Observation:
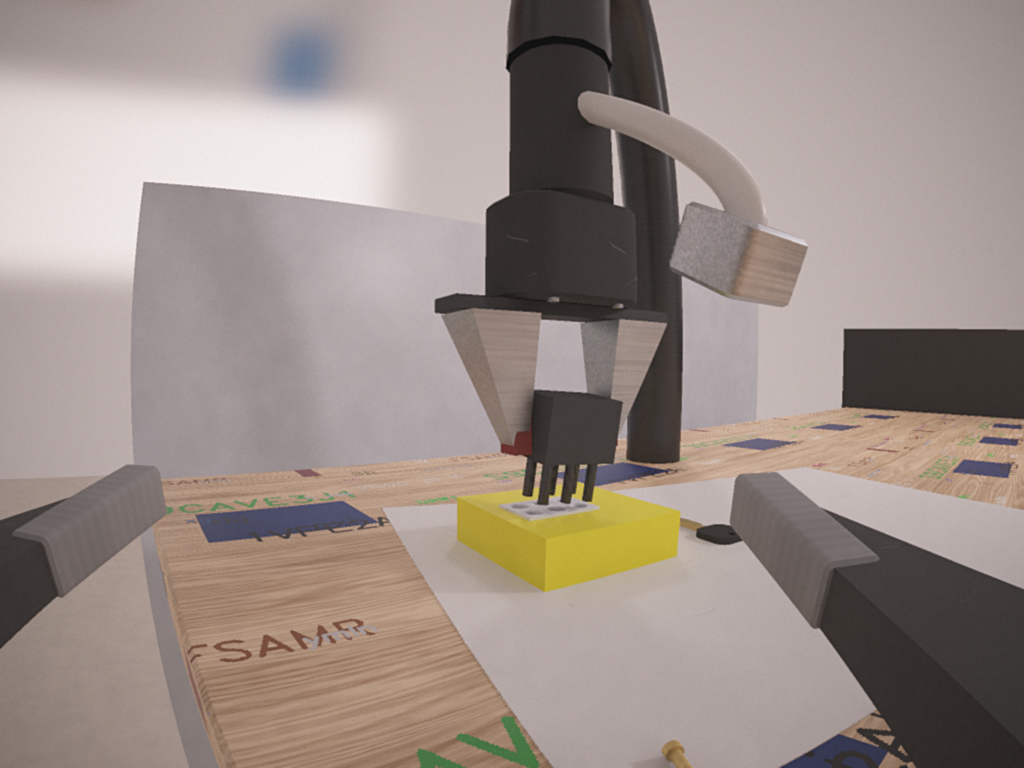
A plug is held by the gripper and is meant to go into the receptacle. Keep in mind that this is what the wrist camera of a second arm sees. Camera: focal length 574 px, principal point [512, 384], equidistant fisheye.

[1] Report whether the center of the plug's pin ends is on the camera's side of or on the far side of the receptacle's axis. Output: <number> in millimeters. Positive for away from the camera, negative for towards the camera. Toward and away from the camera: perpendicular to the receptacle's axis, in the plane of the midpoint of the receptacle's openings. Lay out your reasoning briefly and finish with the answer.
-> Tip at [557, 498], receptacle at [549, 506]
Gap along the axis ≈ 4.8 mm
Pushed straight in, it lands at [557, 508]
Its miss has a component of 2.5 px towards the camera
Scale that way ≈ 0.56 px/mm
Offset = 2.5 / 0.56 = 4.5 mm
=> -4.5

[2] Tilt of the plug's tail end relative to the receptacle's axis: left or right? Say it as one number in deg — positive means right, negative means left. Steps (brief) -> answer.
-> Tip at [557, 498]
30 mm back along its center line: [566, 431]
If it were straight, that would be at [559, 430]
The difference has a component of 7.7 px right
At about 2.31 px/mm, that's 7.7 / 2.31 = 3.3 mm
Its tail end leans asin(3.3 / 30) = 6° that way, so its tip points left
=> 6

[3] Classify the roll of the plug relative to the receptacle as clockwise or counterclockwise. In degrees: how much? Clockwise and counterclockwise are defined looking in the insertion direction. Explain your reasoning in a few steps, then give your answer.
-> Across its tip, its midline runs from [531, 499] to [581, 496]
Matched to the receptacle, that would run from [531, 499] to [581, 496]
So it's rolled about 0°
=> 0 degrees

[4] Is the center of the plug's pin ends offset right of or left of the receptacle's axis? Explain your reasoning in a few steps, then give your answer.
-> Tip at [557, 498], receptacle at [549, 506]
Gap along the axis ≈ 4.8 mm
Pushed straight in, it lands at [557, 508]
Its miss has a component of 7.9 px right
Scale that way ≈ 2.24 px/mm
Offset = 7.9 / 2.24 = 3.5 mm
=> right

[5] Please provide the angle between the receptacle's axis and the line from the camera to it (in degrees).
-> 76

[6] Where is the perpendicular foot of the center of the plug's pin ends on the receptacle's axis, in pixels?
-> [549, 495]

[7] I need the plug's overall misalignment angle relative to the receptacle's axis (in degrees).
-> 7

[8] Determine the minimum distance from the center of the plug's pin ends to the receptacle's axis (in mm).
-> 5.7
